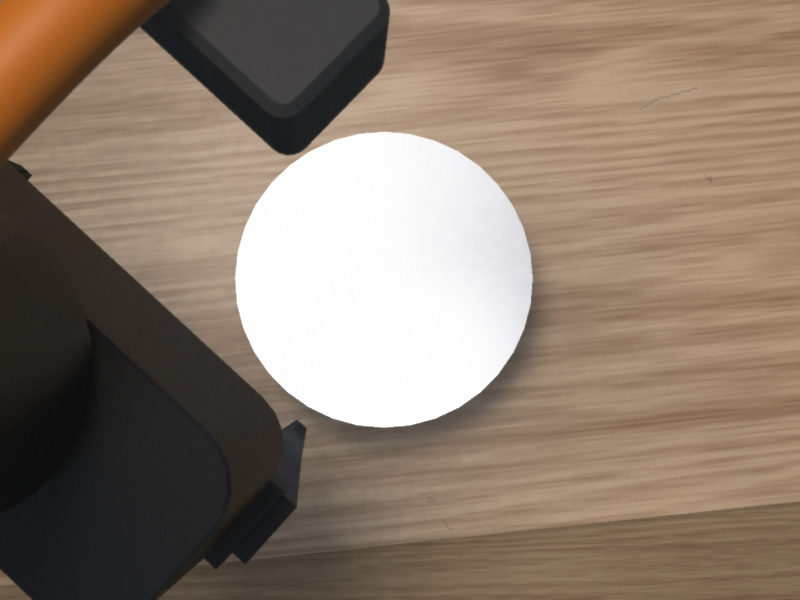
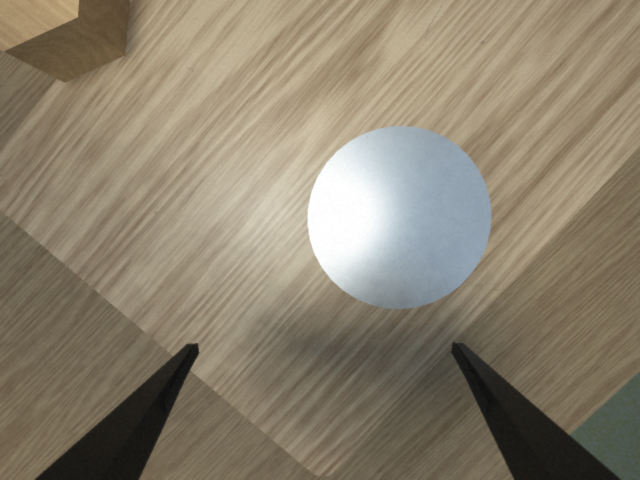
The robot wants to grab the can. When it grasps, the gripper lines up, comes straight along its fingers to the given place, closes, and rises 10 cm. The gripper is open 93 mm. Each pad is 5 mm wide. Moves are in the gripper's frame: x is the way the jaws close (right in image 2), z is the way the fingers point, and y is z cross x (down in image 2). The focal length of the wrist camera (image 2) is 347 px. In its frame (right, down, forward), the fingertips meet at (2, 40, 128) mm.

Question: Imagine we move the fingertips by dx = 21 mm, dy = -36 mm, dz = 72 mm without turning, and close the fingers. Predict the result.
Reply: A finger hits the can on the way in.

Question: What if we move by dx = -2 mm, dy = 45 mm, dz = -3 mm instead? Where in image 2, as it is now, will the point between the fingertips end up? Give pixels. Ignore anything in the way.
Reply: (320, 447)

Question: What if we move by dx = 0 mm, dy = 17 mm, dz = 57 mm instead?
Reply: (324, 308)

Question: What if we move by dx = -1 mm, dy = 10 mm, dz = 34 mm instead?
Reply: (323, 320)

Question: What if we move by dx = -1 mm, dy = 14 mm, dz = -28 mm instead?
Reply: (322, 442)

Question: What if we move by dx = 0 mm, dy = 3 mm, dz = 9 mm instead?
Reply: (324, 340)

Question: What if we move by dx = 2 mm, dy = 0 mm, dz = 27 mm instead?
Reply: (328, 309)

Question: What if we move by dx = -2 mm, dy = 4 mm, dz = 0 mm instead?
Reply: (320, 356)

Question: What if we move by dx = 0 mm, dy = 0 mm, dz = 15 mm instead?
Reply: (324, 325)
